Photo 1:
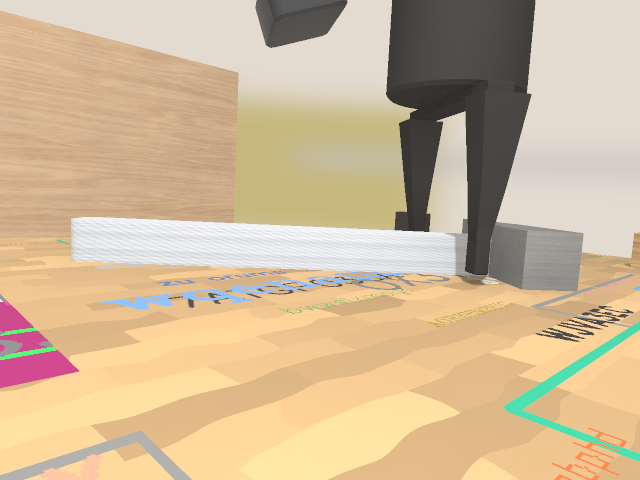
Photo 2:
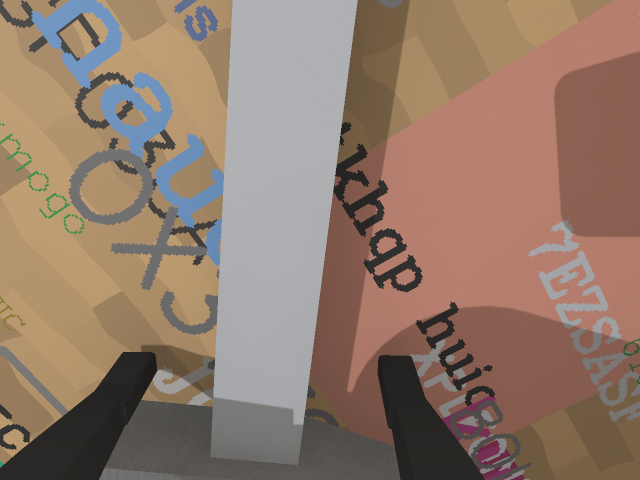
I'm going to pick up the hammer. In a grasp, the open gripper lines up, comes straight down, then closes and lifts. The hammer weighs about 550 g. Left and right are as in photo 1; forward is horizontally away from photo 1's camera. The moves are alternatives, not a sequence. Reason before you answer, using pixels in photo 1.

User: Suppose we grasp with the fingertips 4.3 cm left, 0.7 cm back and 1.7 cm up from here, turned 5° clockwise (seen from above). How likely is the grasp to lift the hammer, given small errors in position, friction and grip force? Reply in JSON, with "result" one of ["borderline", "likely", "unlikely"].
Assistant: Open fingertips: (355, 223) and (380, 232)
Their height above the table: 2.3 cm
Way in: clear.
Between the pads: nothing. They close 0.2 cm short of it.
Answer: {"result": "unlikely"}

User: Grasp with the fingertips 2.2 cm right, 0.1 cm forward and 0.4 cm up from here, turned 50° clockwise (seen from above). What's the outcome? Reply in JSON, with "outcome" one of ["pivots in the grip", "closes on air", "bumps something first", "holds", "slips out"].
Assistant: Open fingertips: (456, 259) and (499, 251)
Their height above the table: 1.0 cm
Way in: a finger hits the hammer at (499, 223).
Answer: {"outcome": "bumps something first"}
